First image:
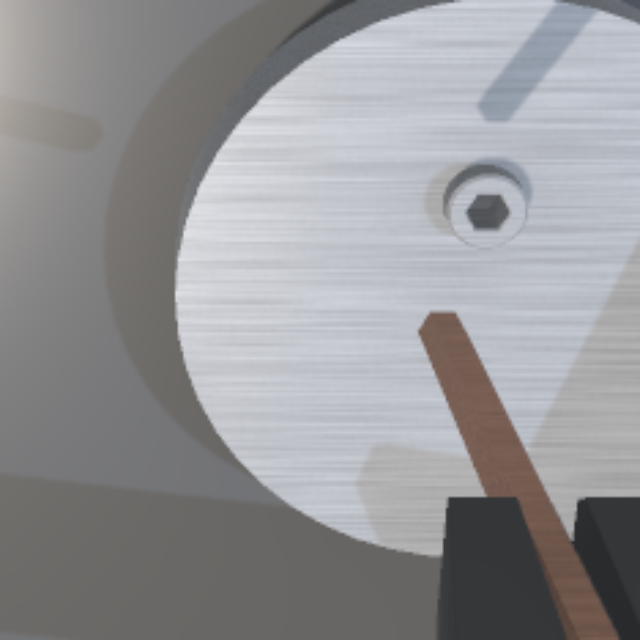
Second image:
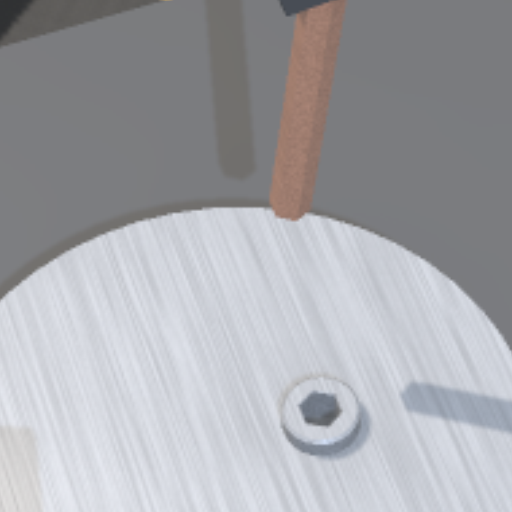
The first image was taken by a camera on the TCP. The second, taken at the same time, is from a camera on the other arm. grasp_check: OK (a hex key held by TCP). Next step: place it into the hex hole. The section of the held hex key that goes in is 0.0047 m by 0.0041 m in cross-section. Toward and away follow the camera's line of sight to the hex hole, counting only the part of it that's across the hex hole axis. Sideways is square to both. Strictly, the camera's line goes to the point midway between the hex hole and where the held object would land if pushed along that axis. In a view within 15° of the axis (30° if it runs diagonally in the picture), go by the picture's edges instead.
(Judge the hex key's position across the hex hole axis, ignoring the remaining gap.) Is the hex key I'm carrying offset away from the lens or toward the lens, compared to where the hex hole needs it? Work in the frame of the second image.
It's offset away from the lens.
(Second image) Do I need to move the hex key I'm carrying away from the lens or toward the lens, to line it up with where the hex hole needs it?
I need to move it toward the lens.
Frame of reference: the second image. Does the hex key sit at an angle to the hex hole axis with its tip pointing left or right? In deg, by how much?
8° left
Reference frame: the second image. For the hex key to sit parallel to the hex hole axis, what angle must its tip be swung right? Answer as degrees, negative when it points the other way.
8
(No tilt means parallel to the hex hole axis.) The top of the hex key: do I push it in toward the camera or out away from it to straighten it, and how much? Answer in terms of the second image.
In toward the camera, 2 degrees
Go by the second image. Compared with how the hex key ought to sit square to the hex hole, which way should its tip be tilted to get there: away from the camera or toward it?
Away from the camera
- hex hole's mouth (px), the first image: (488, 213)
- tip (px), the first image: (441, 330)
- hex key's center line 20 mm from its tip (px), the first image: (483, 421)
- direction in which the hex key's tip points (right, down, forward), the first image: [0.00, -0.16, 0.99]
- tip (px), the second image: (289, 206)
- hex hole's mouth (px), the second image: (320, 408)
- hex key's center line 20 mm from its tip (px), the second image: (308, 85)
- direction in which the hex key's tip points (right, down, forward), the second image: [-0.10, 0.60, 0.79]
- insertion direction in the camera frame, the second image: [0.04, 0.57, 0.82]
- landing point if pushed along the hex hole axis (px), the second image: (299, 340)
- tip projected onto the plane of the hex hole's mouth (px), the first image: (402, 206)
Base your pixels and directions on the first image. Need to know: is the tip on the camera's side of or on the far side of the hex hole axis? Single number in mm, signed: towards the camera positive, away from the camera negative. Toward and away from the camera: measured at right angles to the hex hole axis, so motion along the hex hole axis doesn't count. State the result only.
4
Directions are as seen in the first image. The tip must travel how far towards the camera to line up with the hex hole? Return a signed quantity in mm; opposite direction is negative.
-4
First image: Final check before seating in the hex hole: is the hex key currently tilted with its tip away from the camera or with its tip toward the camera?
It is tilted with its tip 8° away from the camera.
